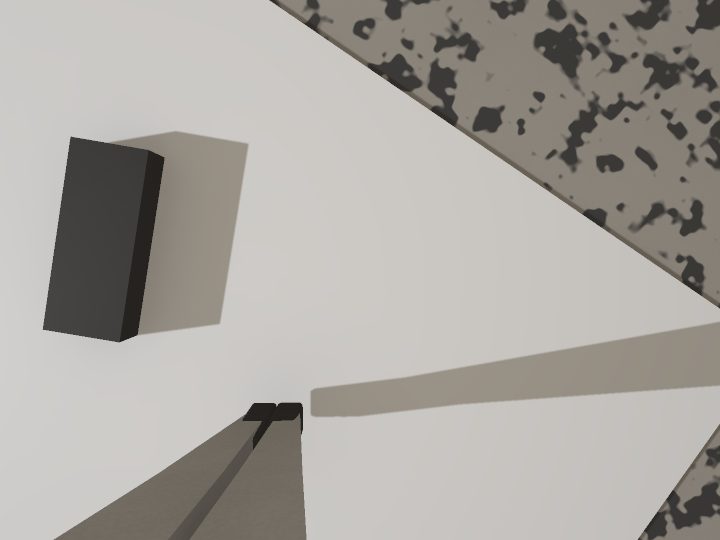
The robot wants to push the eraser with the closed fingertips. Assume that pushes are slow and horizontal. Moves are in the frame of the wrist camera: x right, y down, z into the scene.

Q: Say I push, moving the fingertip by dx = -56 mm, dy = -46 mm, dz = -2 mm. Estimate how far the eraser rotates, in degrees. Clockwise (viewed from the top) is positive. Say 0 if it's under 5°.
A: 37

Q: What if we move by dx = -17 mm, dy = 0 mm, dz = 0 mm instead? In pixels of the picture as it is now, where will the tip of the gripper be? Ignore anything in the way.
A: [219, 417]
